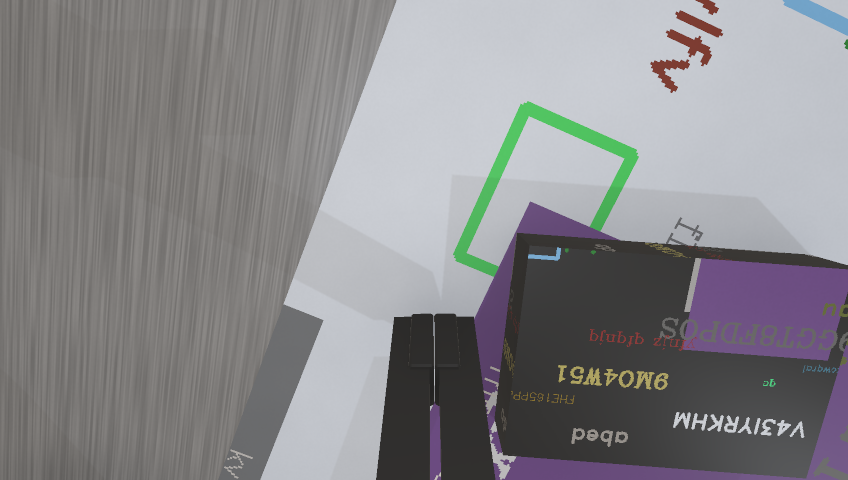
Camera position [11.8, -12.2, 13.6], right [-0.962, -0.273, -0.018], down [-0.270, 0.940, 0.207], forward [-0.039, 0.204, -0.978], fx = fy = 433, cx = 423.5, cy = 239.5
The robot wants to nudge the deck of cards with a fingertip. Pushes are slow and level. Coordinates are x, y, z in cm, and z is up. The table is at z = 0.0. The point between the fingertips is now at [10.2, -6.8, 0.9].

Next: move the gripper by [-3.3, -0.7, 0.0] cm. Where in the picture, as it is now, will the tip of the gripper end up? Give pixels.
[541, 340]

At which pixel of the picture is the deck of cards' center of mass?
[658, 353]

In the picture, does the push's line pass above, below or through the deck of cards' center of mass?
Through it

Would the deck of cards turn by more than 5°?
No.
